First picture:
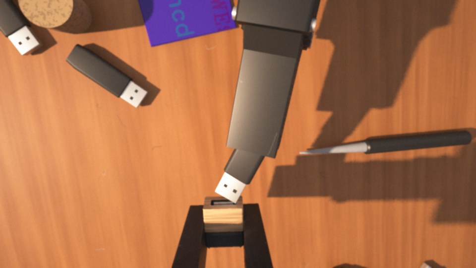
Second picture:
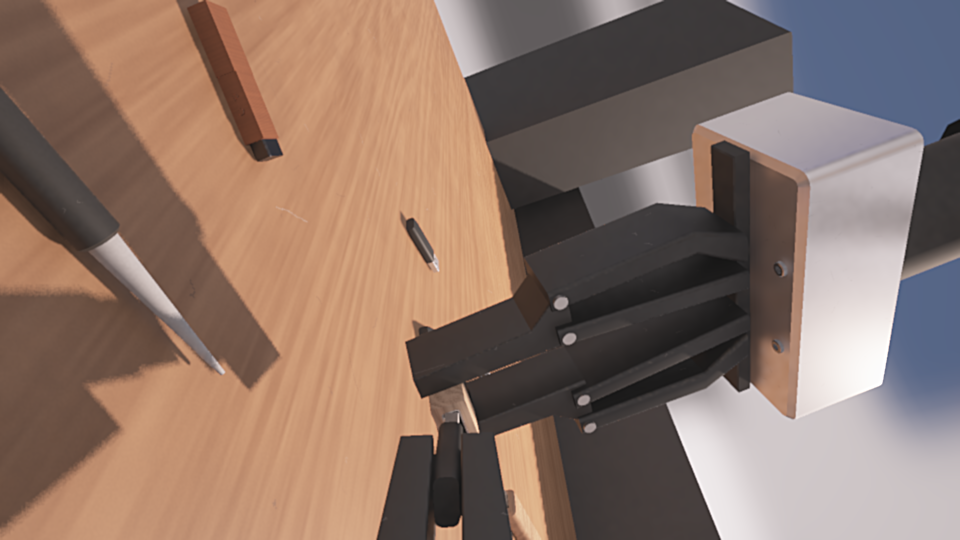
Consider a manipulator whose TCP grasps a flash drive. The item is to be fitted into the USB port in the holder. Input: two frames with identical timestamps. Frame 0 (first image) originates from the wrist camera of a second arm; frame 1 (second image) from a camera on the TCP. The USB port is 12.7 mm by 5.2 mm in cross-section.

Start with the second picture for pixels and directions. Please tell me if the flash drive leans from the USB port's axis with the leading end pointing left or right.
Right

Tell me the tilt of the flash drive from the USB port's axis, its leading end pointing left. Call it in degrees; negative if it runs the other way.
-4.8

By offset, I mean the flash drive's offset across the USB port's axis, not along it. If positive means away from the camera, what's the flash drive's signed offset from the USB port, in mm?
-1 mm

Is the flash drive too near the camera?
Yes

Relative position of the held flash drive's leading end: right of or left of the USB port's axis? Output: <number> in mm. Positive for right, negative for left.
-1

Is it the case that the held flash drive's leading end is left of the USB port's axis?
Yes

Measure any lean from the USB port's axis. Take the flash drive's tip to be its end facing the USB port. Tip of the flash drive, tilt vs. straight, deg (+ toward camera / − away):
-27.2°

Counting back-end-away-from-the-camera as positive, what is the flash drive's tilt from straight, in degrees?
-27.2 degrees

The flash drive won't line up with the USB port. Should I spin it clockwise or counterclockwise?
Spin it 16.0° counterclockwise.

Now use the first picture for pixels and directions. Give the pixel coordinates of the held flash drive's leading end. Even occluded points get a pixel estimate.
(226, 195)

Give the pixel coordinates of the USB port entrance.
(223, 202)

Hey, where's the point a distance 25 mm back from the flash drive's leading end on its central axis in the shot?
(248, 154)

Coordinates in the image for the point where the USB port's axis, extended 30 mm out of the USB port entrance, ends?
(220, 146)

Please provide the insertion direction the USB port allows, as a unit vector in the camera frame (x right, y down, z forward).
[0.02, 0.95, 0.30]

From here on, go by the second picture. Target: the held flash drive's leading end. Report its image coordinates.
(452, 430)

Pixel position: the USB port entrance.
(455, 425)

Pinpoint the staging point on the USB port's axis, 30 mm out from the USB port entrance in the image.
(469, 503)

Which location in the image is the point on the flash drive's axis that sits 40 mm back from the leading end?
(447, 487)

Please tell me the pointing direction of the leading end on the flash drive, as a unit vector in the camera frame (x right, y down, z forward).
[-0.02, -0.07, 1.00]

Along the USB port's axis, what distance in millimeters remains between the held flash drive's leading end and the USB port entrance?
3 mm

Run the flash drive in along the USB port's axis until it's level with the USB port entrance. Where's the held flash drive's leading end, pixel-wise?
(451, 423)

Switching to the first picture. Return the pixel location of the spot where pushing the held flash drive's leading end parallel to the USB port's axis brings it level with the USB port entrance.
(226, 201)

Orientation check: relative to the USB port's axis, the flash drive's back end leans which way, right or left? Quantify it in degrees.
Right, 27.5 degrees
